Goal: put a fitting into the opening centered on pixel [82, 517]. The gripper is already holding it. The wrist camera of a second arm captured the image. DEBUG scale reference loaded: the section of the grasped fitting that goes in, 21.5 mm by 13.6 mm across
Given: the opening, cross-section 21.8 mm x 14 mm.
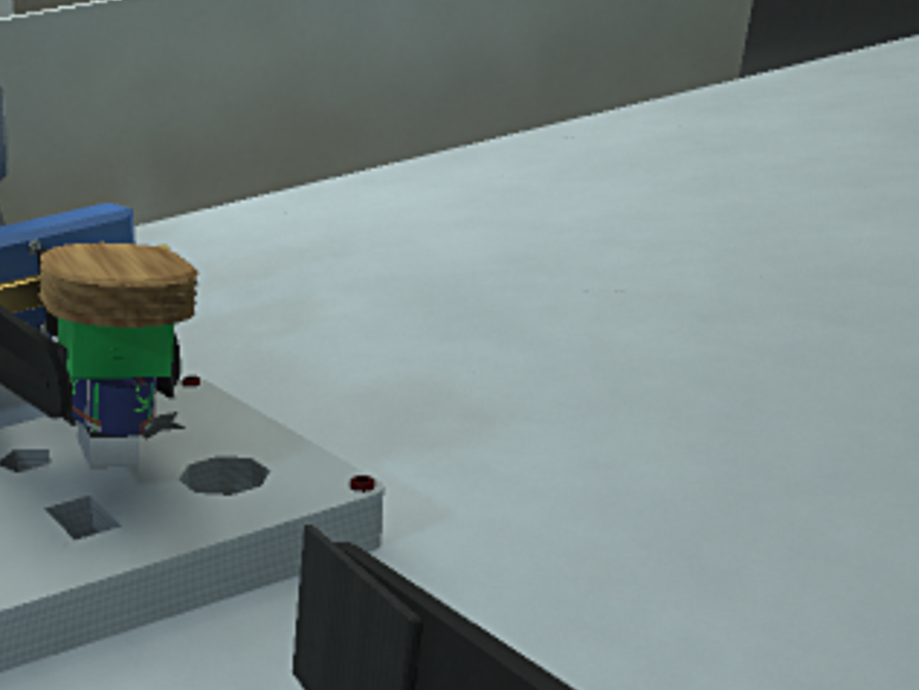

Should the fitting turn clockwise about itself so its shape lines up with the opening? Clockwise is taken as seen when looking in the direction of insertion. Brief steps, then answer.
Across its lower end, its midline runs from [84, 454] to [129, 453]
Matched to the opening, that would run from [85, 456] to [127, 451]
So it's rolled about 14° clockwise
Answer: no

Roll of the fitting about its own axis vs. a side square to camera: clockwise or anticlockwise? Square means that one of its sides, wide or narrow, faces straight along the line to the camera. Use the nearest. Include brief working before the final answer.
Across its lower end, its midline runs from [84, 454] to [129, 453]
Square to the camera, that would run from [83, 453] to [129, 455]
So it's rolled about 11° anticlockwise
Answer: anticlockwise

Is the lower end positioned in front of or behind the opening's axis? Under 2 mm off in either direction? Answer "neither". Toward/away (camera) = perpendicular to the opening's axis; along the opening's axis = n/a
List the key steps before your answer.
Lower end at [106, 454], opening at [82, 517]
Gap along the axis ≈ 9.4 mm
Pushed straight in, it lands at [109, 483]
Its miss has a component of 30.0 px away from the viewer
Scale that way ≈ 1.62 px/mm
Offset = 30.0 / 1.62 = 18.5 mm
Answer: behind

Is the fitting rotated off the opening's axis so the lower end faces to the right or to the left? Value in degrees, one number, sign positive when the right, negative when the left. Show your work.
Lower end at [106, 454]
50 mm back along its center line: [116, 276]
If it were straight, that would be at [89, 281]
The difference has a component of 27.7 px to the right
At about 3.83 px/mm, that's 27.7 / 3.83 = 7.2 mm
Its rear end leans asin(7.2 / 50) = 8° that way, so its lower end points to the left
Answer: -8

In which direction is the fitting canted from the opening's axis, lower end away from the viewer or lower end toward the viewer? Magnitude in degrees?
4° toward

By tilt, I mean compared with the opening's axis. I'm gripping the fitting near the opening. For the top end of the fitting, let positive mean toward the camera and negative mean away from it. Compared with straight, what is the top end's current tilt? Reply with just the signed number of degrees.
-4

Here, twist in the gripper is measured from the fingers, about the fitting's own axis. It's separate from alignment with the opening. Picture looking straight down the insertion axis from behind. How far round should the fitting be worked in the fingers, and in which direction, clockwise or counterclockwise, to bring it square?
14° counterclockwise

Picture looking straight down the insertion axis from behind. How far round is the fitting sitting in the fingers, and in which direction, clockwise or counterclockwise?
14° clockwise
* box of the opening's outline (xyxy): [44, 495, 122, 540]
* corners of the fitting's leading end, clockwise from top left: [78, 442], [122, 441], [136, 466], [90, 467]
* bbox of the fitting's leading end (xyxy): [78, 441, 136, 467]
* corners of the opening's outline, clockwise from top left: [44, 508], [89, 495], [122, 526], [74, 540]
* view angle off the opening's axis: 62°
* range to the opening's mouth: 29.2 cm
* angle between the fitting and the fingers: 91°
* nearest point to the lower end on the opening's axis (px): [78, 486]
